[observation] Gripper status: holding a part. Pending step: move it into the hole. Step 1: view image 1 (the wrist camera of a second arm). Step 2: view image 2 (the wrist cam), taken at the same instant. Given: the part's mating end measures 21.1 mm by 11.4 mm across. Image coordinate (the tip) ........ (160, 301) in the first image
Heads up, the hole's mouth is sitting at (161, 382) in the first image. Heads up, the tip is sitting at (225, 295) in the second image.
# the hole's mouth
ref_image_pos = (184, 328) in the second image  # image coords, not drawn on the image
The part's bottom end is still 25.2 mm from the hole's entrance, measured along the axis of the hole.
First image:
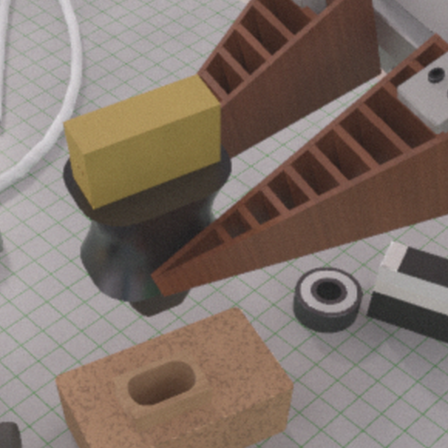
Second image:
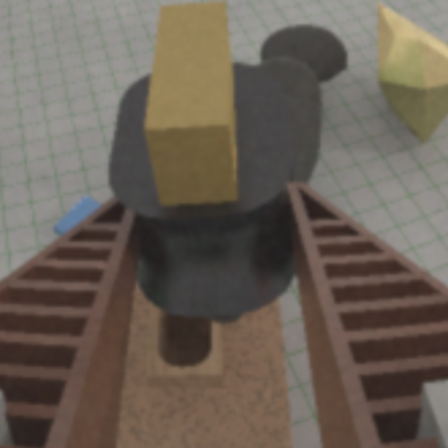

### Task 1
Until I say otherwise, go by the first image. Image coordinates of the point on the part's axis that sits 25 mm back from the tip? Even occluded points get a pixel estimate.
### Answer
(154, 243)

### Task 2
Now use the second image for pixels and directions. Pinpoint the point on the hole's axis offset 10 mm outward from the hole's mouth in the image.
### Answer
(181, 308)

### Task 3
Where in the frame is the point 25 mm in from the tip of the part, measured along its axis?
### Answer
(214, 226)

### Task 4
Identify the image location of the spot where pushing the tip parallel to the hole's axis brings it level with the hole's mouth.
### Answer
(229, 346)

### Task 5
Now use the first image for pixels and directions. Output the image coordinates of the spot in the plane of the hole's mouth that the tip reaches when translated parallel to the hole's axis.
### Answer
(163, 352)

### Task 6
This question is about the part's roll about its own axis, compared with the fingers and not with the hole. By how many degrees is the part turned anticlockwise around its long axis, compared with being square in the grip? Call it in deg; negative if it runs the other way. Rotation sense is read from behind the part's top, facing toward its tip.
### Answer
0

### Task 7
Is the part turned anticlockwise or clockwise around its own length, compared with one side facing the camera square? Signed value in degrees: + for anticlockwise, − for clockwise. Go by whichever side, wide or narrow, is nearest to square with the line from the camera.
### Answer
+22

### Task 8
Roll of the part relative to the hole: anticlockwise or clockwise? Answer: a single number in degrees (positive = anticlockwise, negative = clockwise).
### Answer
0

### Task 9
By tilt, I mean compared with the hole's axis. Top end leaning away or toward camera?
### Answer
toward

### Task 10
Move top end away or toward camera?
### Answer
away

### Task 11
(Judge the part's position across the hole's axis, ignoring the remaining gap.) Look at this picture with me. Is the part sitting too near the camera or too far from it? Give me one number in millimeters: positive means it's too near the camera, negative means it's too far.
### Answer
-13 mm

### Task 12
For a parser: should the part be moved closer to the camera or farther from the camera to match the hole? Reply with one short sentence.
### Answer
It should be moved closer to the camera.

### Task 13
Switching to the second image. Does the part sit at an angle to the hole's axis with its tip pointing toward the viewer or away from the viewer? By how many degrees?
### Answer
Toward, 3°

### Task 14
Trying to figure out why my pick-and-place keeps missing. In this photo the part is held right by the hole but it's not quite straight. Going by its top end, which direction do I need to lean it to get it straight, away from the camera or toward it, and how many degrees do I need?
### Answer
Toward the camera, 3°
